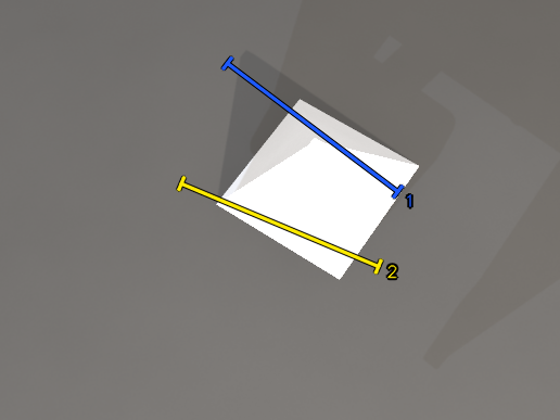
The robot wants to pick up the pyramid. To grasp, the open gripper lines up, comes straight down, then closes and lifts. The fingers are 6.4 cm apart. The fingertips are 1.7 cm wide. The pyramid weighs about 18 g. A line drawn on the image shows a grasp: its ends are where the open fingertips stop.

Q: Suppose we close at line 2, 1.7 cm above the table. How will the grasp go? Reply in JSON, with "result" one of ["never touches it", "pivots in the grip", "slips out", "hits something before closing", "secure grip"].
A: {"result": "never touches it"}
